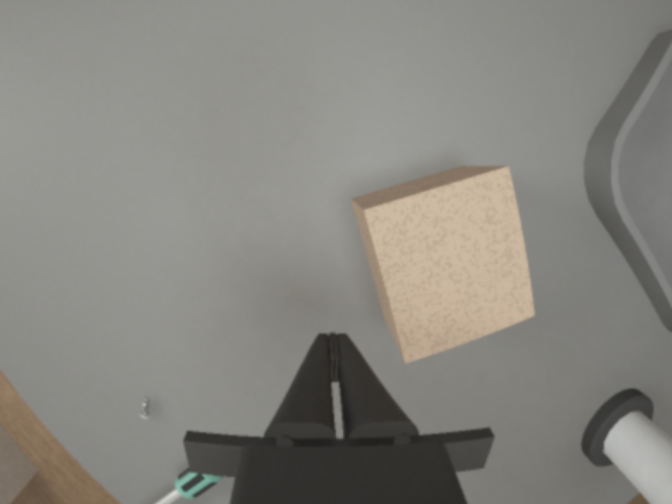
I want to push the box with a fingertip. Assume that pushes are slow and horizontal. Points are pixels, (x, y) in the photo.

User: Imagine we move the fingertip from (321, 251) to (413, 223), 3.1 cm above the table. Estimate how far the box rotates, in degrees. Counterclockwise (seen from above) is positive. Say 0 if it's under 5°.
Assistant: -25
